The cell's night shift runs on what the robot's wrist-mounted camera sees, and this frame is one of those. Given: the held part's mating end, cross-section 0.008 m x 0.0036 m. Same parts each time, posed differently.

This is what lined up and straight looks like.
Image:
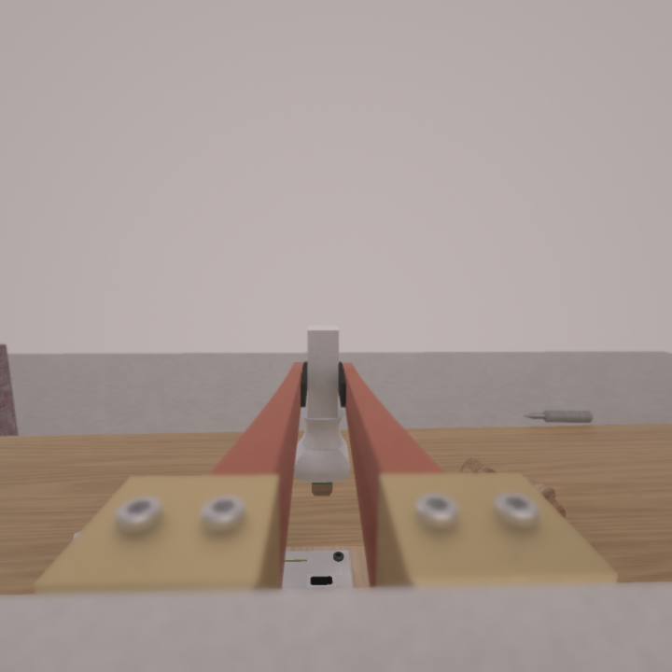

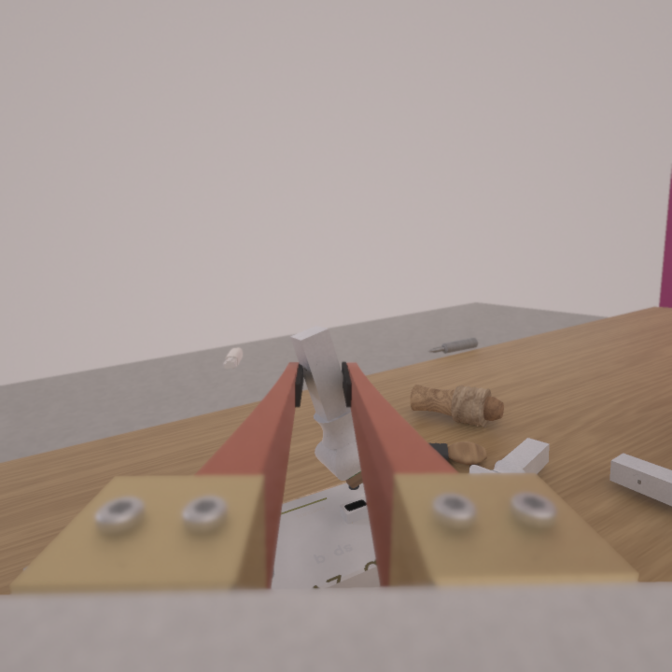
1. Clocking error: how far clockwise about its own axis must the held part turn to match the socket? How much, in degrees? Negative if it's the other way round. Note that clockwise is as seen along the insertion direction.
+3
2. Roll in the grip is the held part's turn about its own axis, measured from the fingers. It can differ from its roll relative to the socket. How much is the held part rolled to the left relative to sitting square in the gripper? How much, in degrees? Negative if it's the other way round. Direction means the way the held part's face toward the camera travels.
-26
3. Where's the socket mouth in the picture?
[355, 505]
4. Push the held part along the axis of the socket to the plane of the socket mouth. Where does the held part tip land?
[359, 509]
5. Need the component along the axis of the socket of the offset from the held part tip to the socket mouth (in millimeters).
11.7 mm

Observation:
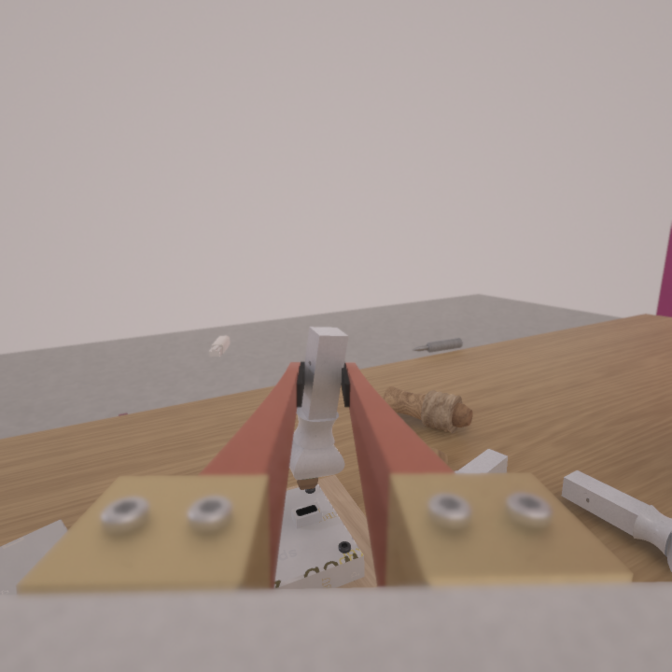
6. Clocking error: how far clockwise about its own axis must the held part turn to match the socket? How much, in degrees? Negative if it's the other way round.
0
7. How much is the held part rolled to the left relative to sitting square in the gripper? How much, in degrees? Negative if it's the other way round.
-21
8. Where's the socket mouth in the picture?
[306, 510]
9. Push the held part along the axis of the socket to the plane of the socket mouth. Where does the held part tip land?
[308, 520]
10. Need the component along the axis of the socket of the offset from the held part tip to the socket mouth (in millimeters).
15.6 mm

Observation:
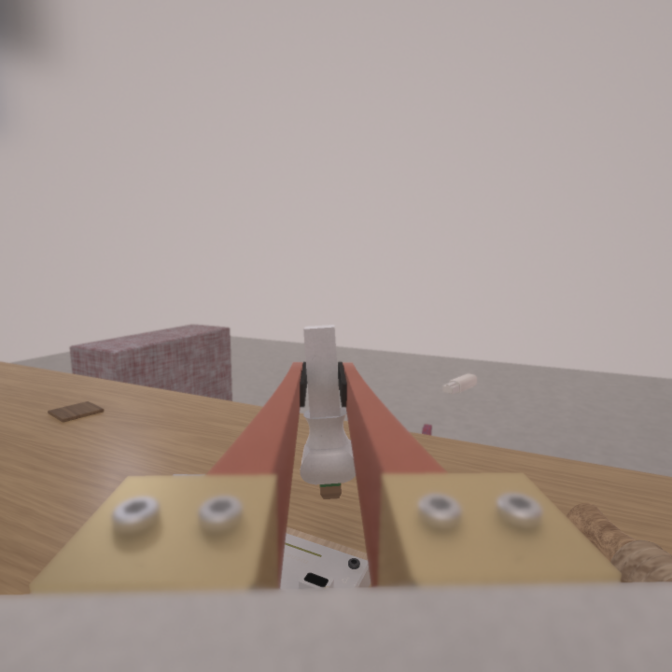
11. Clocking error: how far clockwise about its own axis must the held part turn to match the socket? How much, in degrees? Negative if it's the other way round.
+26
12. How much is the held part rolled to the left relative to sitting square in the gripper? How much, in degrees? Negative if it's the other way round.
+1
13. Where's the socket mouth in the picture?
[316, 579]
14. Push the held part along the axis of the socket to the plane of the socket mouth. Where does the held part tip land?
[330, 564]
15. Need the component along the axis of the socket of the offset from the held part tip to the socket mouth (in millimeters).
28.9 mm

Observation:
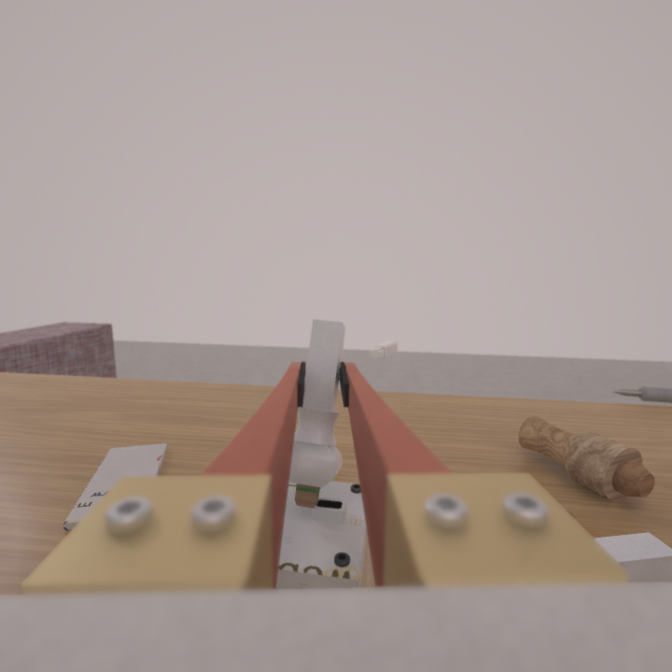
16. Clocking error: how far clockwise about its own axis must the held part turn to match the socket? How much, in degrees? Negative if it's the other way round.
+1
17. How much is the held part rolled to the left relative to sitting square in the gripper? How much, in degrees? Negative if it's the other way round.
+9
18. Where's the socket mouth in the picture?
[329, 504]
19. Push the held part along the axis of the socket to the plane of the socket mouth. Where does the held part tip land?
[305, 509]
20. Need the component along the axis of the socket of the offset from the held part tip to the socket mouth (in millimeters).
1.4 mm

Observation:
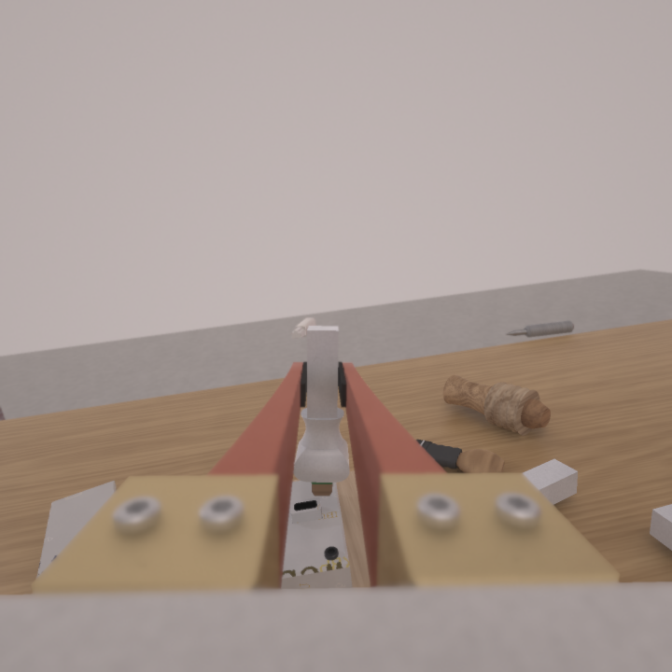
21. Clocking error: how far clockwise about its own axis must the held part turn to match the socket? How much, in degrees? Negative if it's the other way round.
-5
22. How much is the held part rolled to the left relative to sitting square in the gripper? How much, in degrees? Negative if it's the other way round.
+2
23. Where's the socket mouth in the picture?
[305, 505]
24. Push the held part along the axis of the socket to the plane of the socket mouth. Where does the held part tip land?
[323, 503]
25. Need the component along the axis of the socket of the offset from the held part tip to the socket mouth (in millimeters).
4.3 mm

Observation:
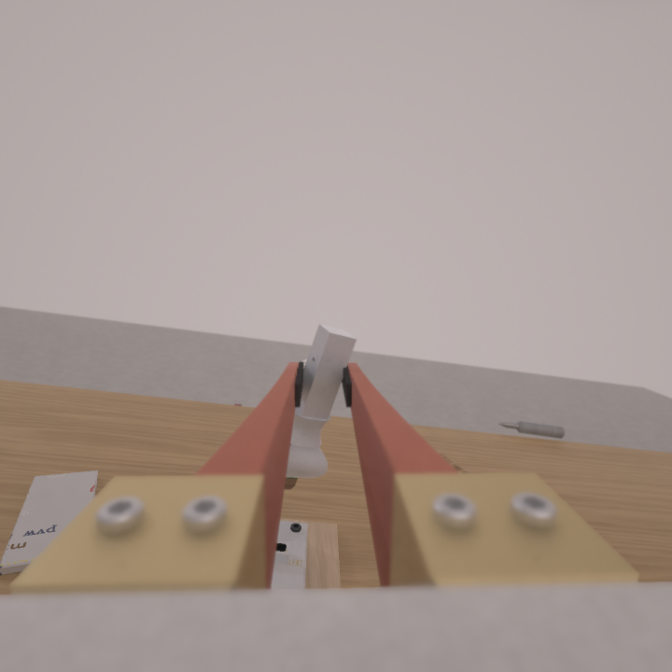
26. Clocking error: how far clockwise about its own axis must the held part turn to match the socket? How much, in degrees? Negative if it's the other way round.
+22
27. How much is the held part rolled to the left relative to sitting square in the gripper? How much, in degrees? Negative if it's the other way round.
-22
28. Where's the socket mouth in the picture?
[275, 546]
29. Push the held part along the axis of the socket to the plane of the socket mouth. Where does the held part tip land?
[274, 550]
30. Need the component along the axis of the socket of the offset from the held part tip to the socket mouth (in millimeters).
28.0 mm

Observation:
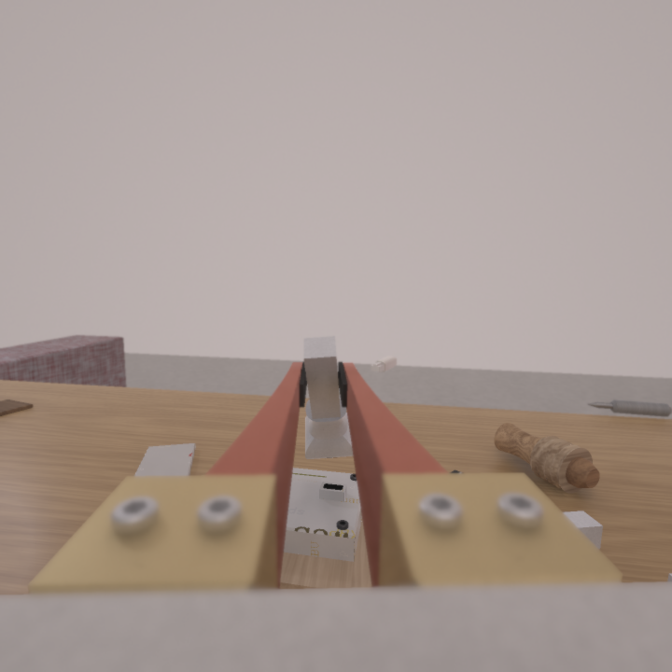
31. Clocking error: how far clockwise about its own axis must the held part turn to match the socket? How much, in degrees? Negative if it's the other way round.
+12
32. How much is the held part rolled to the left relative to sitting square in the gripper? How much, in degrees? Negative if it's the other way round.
-1
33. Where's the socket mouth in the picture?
[333, 486]
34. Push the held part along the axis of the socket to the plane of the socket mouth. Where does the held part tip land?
[330, 487]
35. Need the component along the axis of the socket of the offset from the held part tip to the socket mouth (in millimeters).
15.4 mm
